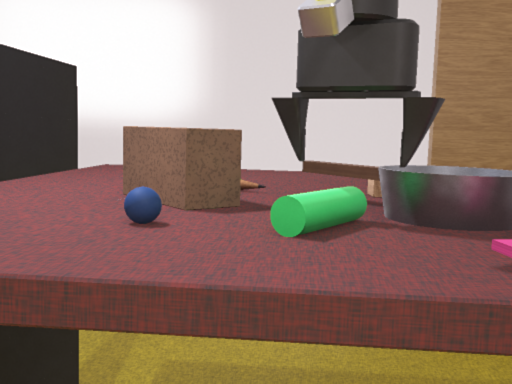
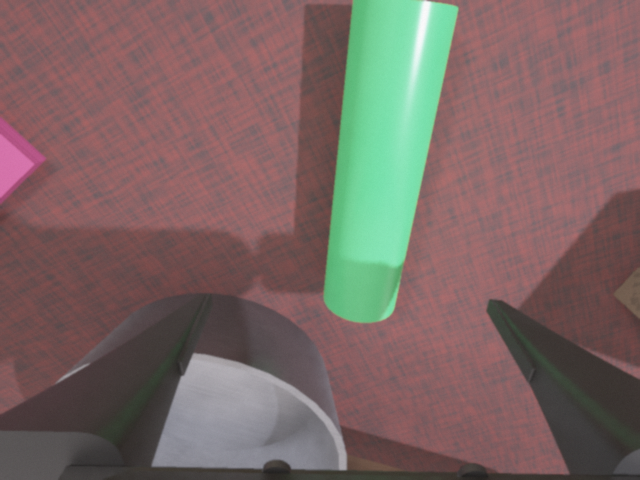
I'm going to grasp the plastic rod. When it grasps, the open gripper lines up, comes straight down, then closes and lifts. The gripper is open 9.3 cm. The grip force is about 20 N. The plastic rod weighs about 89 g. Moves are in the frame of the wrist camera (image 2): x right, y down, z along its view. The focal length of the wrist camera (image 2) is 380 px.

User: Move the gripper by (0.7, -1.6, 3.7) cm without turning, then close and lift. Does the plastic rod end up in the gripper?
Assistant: Yes.
